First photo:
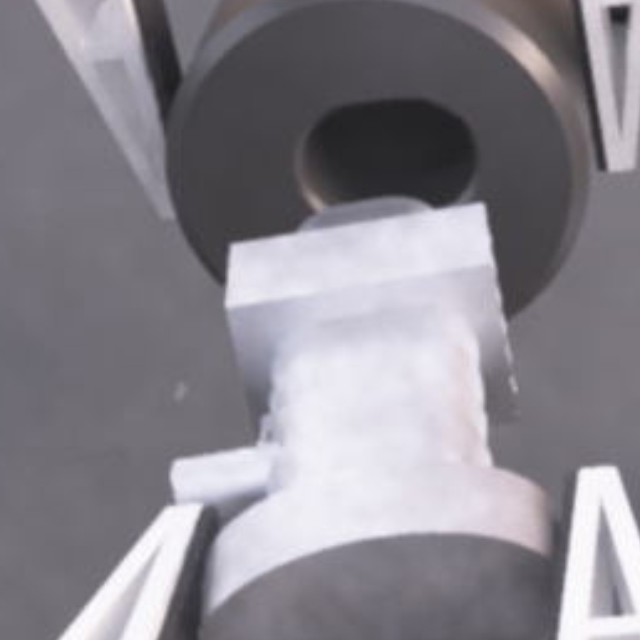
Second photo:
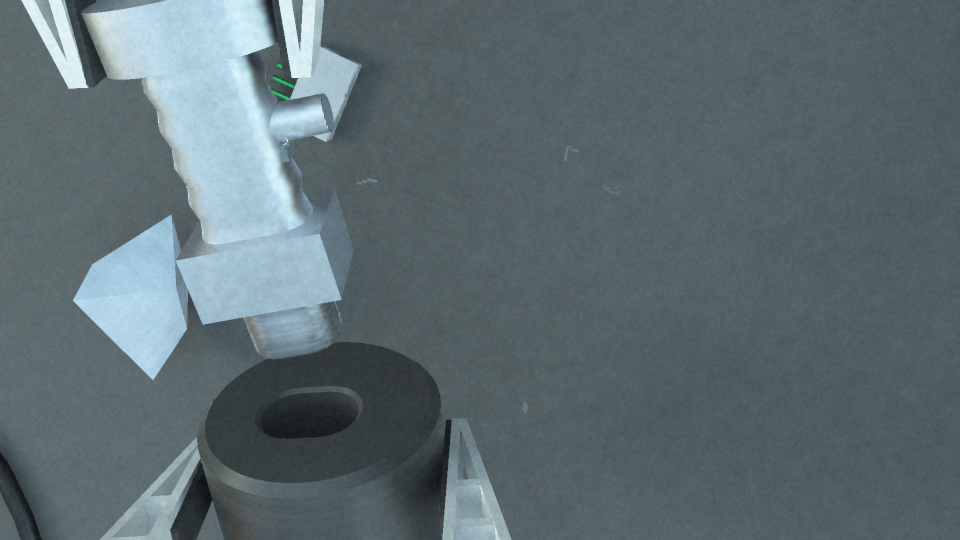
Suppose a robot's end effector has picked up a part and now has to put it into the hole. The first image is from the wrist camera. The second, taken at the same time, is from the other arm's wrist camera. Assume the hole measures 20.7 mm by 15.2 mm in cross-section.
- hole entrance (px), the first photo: [388, 164]
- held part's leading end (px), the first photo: [371, 248]
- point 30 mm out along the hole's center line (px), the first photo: [357, 287]
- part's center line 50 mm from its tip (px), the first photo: [380, 490]
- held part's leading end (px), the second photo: [300, 339]
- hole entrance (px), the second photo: [309, 411]
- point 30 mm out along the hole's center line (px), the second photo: [283, 287]
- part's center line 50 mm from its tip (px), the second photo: [215, 107]
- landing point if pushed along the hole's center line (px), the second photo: [313, 403]
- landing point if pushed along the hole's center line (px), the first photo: [387, 183]

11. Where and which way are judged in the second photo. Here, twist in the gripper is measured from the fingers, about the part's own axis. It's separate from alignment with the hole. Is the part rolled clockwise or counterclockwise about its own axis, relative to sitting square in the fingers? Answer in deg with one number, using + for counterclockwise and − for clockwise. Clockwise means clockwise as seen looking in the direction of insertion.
0

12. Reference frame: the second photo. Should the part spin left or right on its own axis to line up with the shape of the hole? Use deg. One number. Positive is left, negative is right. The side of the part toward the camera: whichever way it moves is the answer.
0

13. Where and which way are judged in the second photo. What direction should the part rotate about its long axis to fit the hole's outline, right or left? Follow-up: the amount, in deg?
0°

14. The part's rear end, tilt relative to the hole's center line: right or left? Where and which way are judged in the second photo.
left

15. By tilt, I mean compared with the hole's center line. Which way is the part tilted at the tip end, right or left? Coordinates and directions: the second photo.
Right

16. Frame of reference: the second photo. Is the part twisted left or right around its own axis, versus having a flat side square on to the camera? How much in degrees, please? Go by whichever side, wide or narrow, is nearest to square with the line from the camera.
left, 20°

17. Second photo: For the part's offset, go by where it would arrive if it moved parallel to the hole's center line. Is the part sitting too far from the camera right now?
Yes

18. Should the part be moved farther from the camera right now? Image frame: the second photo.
No

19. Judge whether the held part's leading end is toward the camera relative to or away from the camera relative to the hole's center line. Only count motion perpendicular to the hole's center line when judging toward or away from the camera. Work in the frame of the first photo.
away
